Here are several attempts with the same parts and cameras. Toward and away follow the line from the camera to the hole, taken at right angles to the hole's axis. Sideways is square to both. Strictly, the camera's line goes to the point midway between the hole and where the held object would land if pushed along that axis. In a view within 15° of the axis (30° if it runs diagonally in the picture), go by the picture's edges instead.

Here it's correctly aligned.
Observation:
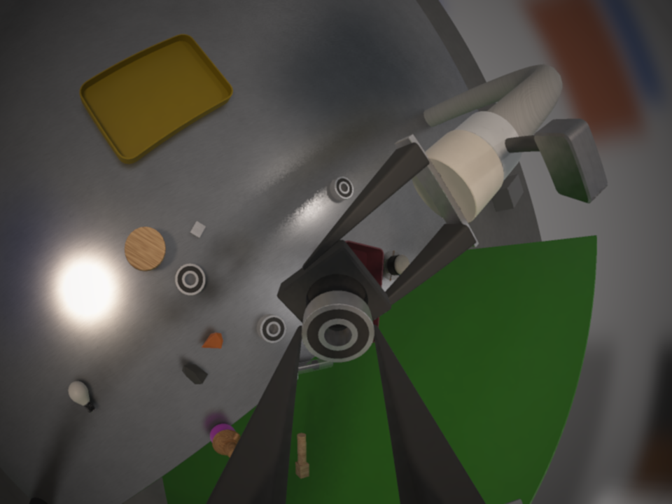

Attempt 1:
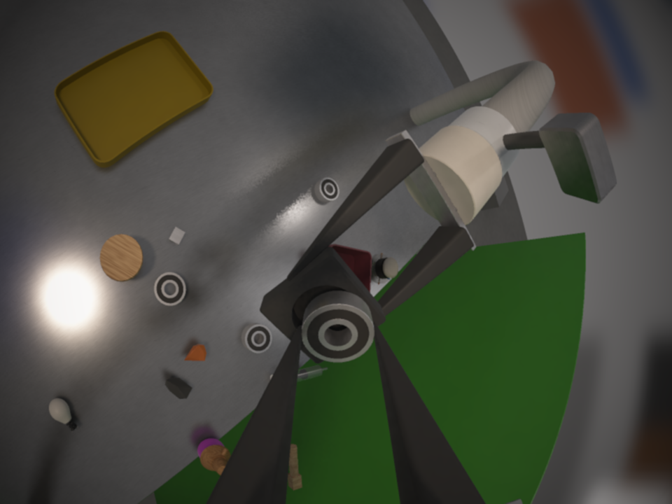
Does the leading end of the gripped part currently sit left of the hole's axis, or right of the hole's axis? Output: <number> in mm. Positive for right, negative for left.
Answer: 7

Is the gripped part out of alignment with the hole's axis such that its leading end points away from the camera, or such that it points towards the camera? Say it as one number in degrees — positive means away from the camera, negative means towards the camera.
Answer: 0.0

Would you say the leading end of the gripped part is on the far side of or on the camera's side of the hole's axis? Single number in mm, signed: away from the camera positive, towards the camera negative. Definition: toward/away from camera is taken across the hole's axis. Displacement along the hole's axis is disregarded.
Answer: 3

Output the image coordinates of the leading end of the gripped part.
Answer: [337, 320]

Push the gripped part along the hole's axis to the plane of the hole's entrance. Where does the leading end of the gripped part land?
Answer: [337, 318]

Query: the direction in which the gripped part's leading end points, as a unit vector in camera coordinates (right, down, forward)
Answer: [-0.02, -0.36, 0.93]

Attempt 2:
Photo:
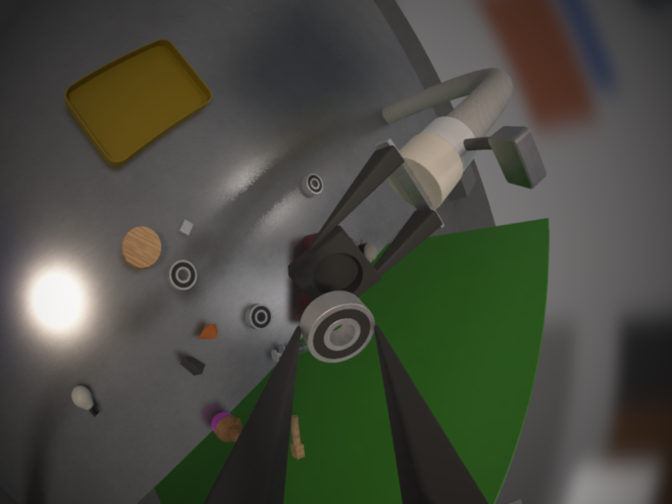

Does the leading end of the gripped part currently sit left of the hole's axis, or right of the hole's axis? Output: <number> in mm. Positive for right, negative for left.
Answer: -15

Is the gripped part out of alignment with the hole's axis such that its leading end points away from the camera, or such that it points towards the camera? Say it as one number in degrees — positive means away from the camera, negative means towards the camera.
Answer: -4.4

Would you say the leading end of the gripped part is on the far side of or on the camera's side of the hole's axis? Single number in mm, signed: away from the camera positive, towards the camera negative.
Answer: -9

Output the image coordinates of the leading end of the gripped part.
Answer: [332, 320]

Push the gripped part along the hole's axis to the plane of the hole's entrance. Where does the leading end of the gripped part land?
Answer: [318, 273]

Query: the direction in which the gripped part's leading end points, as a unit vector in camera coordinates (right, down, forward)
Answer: [-0.37, -0.36, 0.85]

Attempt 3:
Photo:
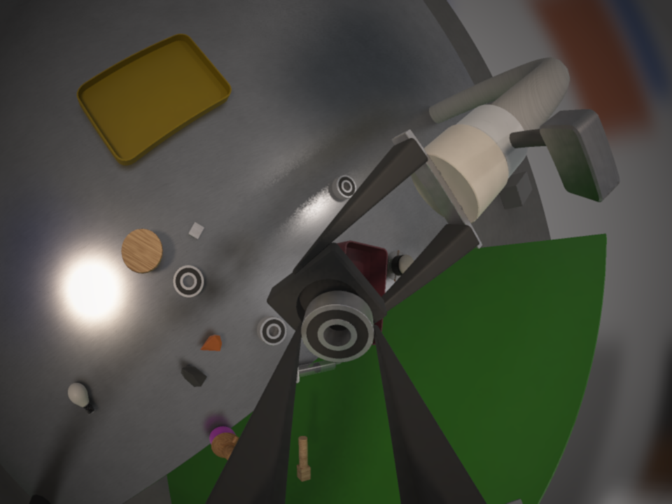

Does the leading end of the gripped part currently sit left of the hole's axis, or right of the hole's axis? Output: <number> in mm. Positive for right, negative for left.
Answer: 7

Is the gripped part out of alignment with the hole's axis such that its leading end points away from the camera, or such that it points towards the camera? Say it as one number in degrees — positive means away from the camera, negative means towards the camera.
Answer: -0.7

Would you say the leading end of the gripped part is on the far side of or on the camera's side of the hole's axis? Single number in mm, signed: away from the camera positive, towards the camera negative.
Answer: 1

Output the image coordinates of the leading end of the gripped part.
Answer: [338, 320]

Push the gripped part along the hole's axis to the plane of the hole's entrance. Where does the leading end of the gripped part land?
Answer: [338, 310]

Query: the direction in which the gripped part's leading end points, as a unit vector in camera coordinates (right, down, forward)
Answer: [0.05, -0.38, 0.93]

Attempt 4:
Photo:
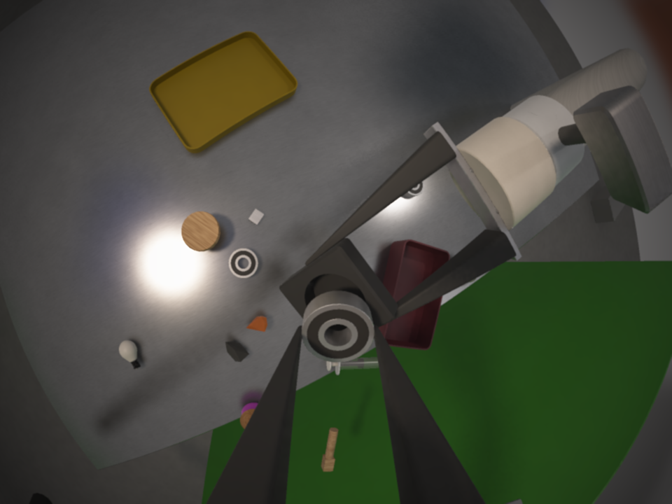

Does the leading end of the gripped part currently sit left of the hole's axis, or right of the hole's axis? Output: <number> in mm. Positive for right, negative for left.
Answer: 7

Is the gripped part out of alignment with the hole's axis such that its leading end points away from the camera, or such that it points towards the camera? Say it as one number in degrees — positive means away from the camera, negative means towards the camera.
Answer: 10.8

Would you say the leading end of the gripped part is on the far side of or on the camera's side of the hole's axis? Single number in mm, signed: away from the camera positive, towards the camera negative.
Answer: 1

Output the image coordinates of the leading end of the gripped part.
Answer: [337, 320]

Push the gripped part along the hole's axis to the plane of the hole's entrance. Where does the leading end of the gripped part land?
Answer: [343, 311]

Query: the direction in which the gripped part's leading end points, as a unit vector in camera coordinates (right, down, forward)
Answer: [-0.02, -0.36, 0.93]

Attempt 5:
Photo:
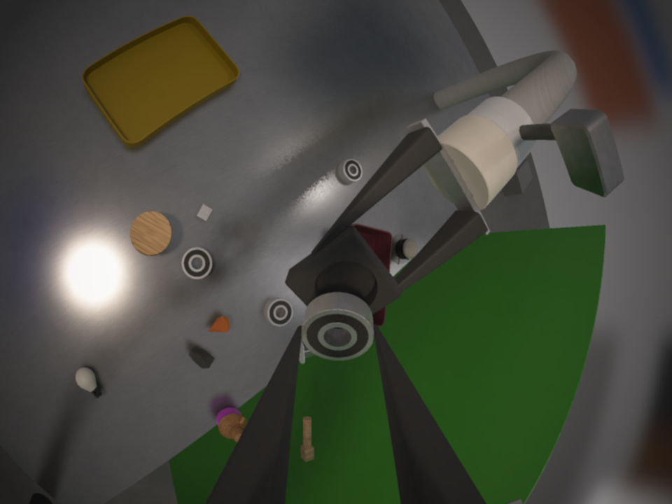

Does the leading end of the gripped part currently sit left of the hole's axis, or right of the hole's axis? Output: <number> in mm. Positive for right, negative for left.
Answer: -5

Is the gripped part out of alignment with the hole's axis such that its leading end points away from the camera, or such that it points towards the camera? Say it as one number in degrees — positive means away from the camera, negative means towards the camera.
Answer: -4.3

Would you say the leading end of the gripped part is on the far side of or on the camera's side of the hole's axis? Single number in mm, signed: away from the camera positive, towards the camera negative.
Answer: 7

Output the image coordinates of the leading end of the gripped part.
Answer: [338, 319]

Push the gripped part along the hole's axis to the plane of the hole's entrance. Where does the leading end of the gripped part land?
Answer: [338, 298]

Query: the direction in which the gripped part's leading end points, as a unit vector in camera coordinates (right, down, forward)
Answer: [0.03, -0.49, 0.87]

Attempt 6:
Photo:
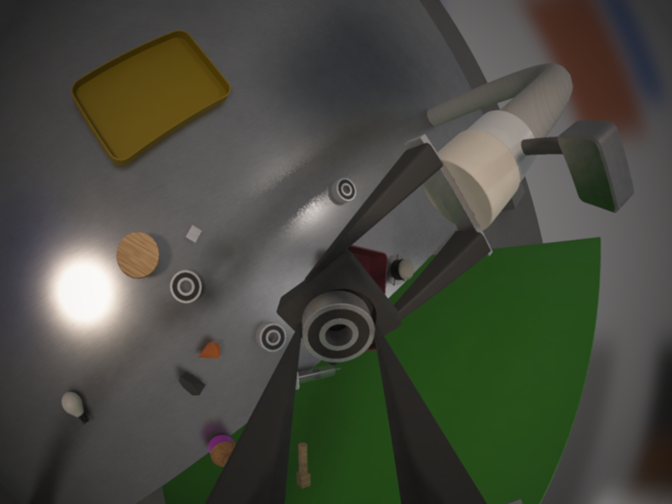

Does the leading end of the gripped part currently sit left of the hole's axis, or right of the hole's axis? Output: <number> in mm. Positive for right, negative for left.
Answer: -4

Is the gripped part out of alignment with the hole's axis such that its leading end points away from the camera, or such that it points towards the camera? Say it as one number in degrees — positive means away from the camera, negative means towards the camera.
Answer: 0.1

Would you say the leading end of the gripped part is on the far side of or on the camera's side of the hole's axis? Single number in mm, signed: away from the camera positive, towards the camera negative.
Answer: 0

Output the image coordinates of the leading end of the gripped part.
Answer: [336, 320]

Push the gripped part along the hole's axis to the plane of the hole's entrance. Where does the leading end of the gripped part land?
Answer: [336, 318]

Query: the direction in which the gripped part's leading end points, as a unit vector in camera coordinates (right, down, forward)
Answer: [-0.11, -0.35, 0.93]

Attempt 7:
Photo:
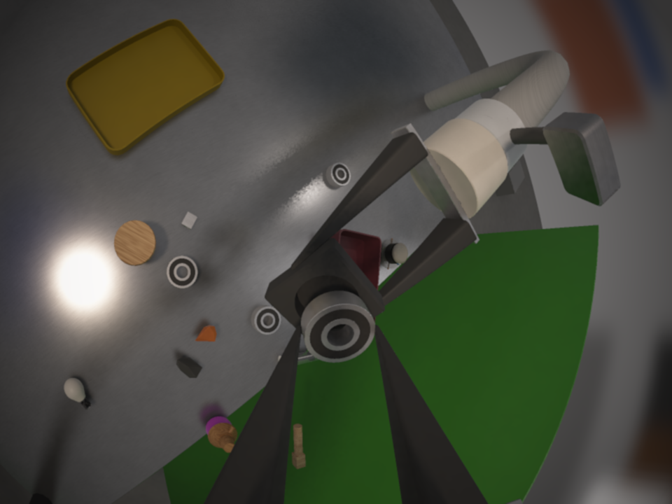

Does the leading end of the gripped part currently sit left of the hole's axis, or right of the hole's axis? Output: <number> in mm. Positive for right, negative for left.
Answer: 5

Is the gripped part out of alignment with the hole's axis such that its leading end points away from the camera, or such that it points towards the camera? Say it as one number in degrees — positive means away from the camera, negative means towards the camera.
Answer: 3.2

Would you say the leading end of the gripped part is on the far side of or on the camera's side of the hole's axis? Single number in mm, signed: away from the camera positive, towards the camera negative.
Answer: 3

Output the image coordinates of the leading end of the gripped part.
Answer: [334, 320]

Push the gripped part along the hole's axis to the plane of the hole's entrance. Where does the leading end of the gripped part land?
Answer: [334, 308]

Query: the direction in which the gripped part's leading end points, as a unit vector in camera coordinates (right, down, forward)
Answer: [-0.22, -0.36, 0.91]
